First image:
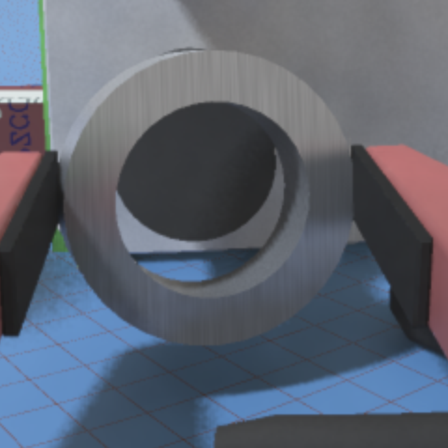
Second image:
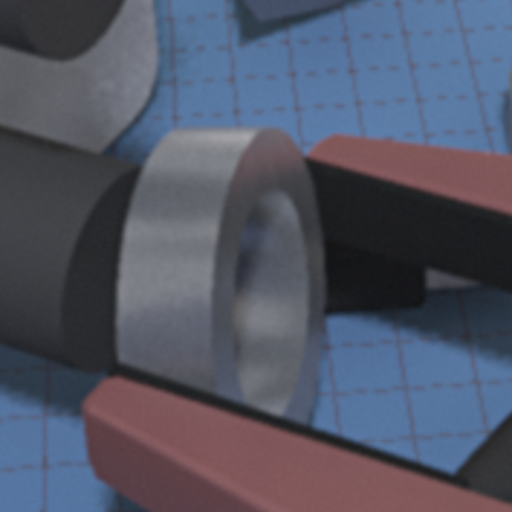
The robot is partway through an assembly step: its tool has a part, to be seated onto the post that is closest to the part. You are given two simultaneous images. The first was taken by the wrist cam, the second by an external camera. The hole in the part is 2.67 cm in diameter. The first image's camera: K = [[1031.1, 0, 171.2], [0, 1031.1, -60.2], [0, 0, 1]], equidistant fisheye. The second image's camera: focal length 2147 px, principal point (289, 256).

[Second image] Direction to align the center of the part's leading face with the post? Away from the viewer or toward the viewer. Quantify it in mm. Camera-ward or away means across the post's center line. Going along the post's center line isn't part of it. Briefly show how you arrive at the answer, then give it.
The second image: leading end at (183, 302), post at (119, 271)
The first image: leading end at (195, 190), post at (194, 164)
Let g be the gap along the axis, d the offset away from the second image's camera, and s the offset downward in the second image
s ≈ 1.2 mm
In the second image it looks 8.1 mm out along the axis: 0.89 g + 0.45 d = 8.1
In the first image it looks -0.1 mm across the axis (right is positive): 0.69 d - 0.73 s = -0.1
Solving: g = 8.5 mm, d = 1.1 mm
Answer: 1.1 mm toward
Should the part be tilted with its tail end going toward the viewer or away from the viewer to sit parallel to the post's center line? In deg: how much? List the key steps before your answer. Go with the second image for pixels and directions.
If it were straight, the part would be seen about 65° from end-on
It's seen about 69° from end-on
Its tail end leans 69 - 65 = 4° away from the viewer, so its leading end points toward the viewer
Answer: 4 deg toward
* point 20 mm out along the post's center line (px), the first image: (197, 202)
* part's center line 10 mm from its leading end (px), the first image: (213, 199)
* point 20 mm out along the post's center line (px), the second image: (270, 318)
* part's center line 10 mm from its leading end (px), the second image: (265, 304)
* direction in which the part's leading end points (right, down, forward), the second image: [-0.95, -0.02, 0.31]
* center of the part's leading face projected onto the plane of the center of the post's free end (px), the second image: (120, 282)
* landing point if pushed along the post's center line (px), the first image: (194, 175)
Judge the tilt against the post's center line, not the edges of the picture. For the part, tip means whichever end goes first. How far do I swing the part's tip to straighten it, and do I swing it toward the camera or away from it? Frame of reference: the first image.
8°, toward the camera
